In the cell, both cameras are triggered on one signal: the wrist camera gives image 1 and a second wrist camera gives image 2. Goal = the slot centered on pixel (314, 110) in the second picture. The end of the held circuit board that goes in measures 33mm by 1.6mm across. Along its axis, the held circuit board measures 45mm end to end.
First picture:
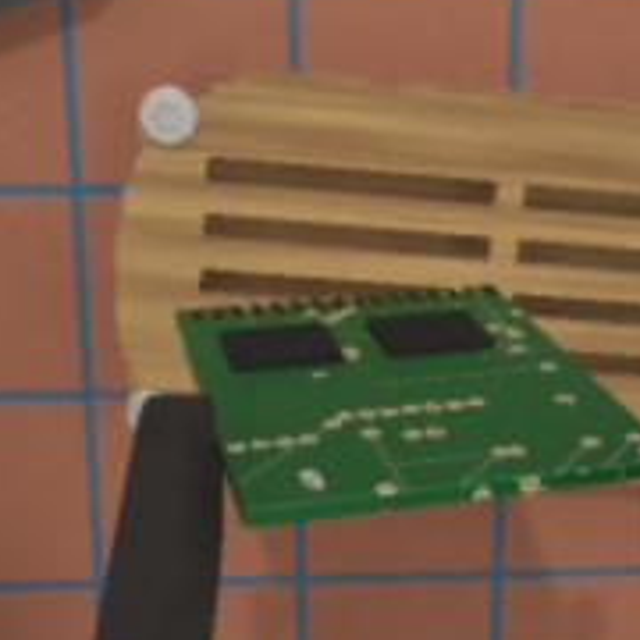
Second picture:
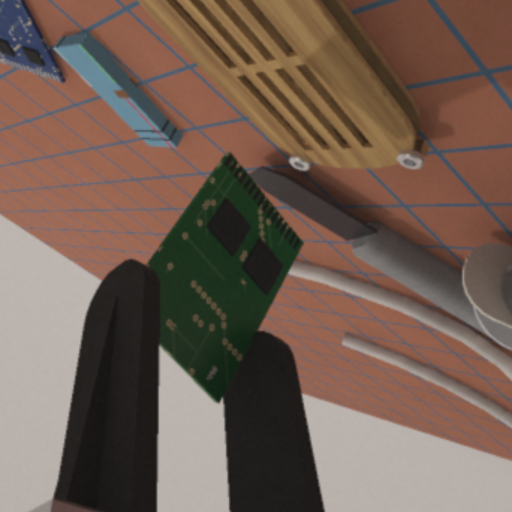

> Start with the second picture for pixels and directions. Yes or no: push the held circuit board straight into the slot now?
No. Tilt the held circuit board's back end 7.3 degrees right and 9.0 degrees to the far side, pivoting on its leading end. Roll it 6.1 degrees clockwise, as seen from its back end. Shift the held circuit board 2.9 mm right and 5.5 mm to the near side. Then guide it straight in.

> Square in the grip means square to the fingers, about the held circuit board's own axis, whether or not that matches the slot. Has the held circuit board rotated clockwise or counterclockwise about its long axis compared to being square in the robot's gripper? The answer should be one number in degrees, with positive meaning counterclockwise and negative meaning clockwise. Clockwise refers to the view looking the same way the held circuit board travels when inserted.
-0.4
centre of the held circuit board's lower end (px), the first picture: (338, 303)
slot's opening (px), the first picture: (343, 292)
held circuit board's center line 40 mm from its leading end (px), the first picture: (451, 465)
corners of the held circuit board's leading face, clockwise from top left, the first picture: (174, 309), (491, 283), (491, 298), (175, 325)
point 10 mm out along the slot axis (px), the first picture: (345, 315)
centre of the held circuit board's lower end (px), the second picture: (266, 198)
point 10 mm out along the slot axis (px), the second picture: (302, 140)
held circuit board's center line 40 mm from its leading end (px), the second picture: (182, 336)
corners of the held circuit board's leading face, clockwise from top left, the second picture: (226, 151), (230, 151), (304, 242), (299, 242)
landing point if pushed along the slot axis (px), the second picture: (300, 116)
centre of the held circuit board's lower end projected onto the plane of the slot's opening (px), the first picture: (333, 243)

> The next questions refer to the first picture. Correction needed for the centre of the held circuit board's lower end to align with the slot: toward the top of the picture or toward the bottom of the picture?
down

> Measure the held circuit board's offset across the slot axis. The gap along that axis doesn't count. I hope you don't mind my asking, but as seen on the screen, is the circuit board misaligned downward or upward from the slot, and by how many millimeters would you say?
Upward, 6.1 mm
